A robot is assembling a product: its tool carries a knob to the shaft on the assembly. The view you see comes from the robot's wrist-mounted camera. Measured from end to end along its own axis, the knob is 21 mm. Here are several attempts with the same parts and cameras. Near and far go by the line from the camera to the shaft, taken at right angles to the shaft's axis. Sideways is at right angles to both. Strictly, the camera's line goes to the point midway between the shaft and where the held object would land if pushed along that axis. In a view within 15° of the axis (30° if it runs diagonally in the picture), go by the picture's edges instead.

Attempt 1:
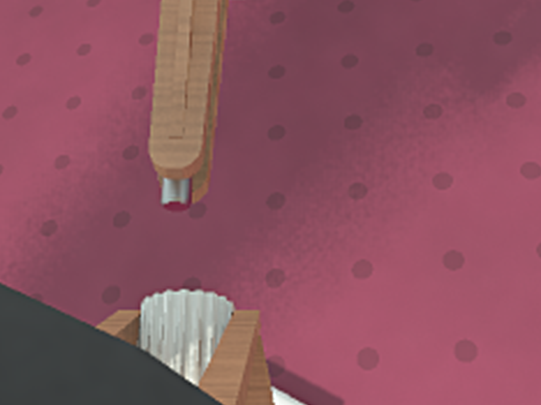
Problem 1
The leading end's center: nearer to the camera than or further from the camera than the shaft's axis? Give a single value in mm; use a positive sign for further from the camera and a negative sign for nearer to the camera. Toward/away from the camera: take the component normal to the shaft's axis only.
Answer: -7

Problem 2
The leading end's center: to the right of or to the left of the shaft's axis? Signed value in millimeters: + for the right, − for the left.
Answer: 4

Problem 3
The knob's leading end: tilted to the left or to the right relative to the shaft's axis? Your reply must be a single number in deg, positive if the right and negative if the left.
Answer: -1

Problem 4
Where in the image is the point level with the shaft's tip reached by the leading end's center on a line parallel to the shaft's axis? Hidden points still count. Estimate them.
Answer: (197, 194)

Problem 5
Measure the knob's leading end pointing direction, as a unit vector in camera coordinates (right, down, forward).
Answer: [-0.04, -0.85, 0.52]

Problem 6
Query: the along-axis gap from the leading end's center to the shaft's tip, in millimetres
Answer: 26 mm

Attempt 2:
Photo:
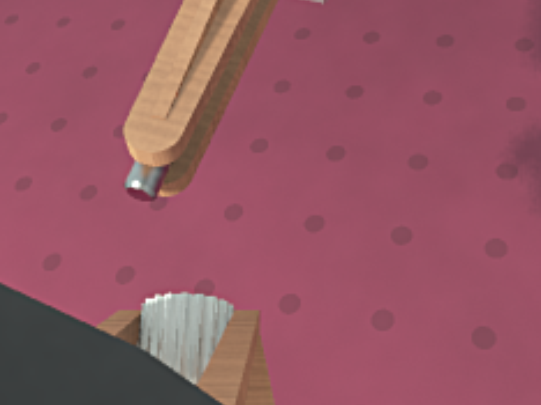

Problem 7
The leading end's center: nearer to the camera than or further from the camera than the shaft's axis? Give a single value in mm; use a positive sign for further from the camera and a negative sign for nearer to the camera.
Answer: 7

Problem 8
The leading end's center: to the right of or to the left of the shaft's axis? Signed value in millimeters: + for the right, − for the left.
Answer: 18

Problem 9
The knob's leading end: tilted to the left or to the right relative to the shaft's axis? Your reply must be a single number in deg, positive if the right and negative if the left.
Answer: -16

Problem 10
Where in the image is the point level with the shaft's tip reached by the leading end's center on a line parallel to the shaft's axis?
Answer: (215, 241)

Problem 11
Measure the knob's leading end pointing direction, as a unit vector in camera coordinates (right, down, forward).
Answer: [0.00, -0.87, 0.48]

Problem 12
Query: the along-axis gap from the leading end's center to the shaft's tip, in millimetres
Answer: 16 mm

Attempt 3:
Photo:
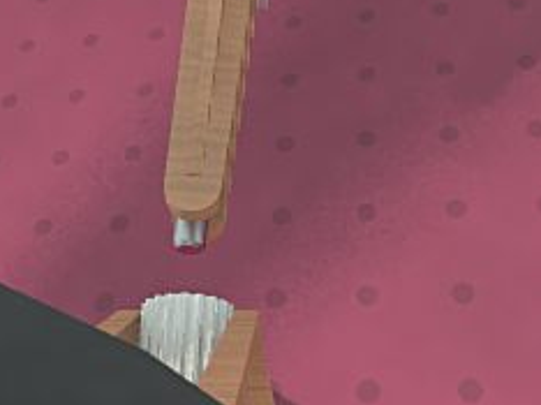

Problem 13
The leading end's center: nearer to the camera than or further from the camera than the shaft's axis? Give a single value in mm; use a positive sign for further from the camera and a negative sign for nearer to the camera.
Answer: 1

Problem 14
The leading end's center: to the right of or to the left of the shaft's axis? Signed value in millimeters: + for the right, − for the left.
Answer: 2

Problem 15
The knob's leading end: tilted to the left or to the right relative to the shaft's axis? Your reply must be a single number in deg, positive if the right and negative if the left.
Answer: -2

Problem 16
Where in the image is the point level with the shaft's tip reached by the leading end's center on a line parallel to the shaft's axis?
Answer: (196, 252)

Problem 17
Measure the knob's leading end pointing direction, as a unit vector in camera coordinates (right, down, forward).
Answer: [0.00, -0.87, 0.48]

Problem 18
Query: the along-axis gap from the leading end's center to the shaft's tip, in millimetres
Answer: 12 mm

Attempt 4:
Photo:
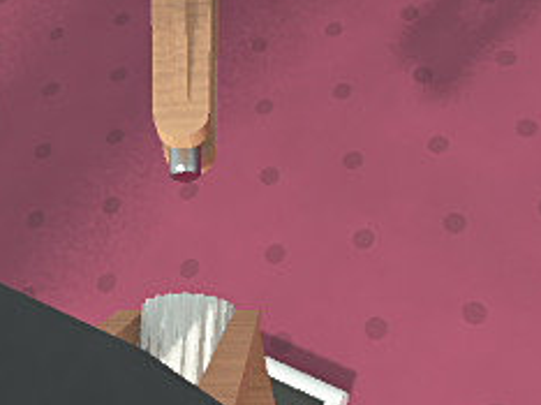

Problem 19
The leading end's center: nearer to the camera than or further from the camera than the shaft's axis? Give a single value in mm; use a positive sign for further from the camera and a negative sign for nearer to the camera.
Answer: 4

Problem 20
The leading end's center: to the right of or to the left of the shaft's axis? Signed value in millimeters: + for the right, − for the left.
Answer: 1

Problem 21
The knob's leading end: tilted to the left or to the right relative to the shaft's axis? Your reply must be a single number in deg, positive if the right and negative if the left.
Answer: 5

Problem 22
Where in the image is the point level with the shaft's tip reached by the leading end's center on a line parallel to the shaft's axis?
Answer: (188, 185)

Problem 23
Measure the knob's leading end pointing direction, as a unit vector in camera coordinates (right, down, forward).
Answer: [0.00, -0.87, 0.48]

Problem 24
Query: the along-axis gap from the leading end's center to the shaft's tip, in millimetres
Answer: 28 mm

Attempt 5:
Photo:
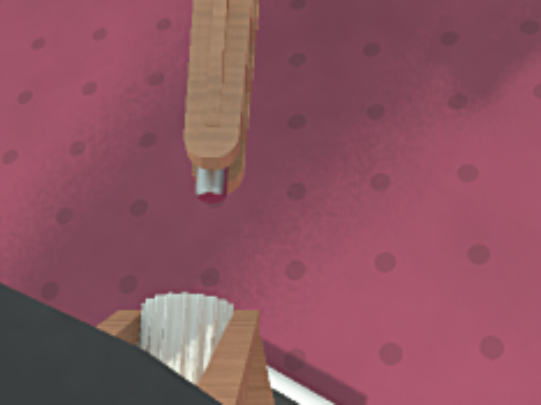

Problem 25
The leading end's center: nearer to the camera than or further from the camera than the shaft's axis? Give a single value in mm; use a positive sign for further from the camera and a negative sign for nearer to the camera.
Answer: 1

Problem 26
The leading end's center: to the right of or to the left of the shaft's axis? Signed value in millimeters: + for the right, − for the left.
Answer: -2

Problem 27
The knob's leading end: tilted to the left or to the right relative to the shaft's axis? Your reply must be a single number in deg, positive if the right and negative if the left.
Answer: 0

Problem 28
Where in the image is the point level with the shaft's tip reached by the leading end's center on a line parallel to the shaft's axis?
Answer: (199, 199)

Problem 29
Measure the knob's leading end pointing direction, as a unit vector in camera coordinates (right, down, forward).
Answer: [0.00, -0.87, 0.49]

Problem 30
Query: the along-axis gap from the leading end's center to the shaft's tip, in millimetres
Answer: 24 mm

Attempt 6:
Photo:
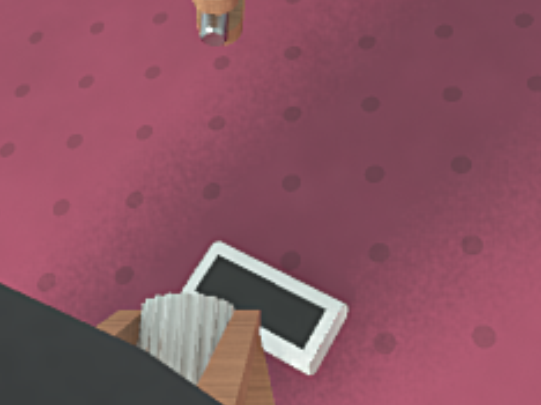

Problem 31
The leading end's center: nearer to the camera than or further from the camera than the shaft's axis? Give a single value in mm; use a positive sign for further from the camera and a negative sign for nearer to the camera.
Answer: 0

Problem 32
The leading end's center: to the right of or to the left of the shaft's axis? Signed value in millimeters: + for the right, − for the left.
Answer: 0

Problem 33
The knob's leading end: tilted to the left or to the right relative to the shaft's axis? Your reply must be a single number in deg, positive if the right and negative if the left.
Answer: 0

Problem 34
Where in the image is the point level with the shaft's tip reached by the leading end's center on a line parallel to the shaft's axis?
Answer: (213, 39)

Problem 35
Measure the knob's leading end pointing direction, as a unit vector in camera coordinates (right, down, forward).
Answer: [0.00, -0.87, 0.48]

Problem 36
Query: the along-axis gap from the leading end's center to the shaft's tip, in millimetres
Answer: 69 mm

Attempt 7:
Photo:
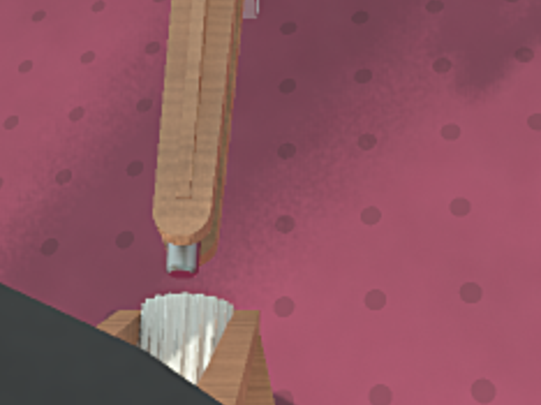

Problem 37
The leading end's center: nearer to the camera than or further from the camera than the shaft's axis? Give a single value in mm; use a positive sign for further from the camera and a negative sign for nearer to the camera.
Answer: -1

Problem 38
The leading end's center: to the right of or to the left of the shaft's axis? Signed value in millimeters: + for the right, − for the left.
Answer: 2

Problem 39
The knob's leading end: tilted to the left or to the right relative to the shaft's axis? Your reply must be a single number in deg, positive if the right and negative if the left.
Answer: 0

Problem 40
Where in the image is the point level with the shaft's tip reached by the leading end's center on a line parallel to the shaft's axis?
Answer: (192, 272)

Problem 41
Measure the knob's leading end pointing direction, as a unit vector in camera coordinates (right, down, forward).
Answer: [0.00, -0.87, 0.48]

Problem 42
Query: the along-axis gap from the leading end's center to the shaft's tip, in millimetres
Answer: 8 mm

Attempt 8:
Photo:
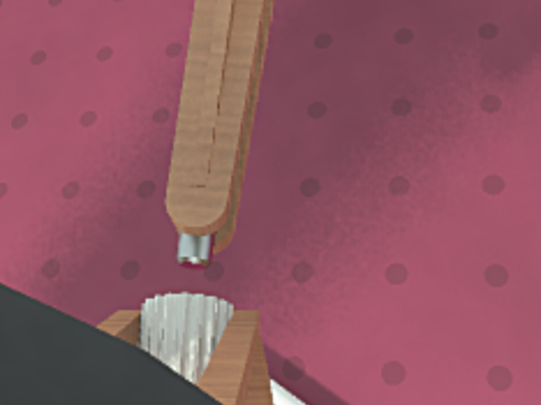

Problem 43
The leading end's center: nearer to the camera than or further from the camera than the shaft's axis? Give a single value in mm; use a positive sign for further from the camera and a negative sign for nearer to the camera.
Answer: 7

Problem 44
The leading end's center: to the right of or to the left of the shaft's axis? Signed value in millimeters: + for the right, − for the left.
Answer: 1

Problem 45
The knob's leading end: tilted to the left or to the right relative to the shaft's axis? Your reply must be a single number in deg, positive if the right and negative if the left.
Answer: -4

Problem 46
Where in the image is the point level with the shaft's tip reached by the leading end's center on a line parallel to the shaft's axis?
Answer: (194, 276)

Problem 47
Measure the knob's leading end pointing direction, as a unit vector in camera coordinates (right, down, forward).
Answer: [0.00, -0.87, 0.48]

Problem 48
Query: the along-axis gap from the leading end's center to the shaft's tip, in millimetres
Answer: 7 mm
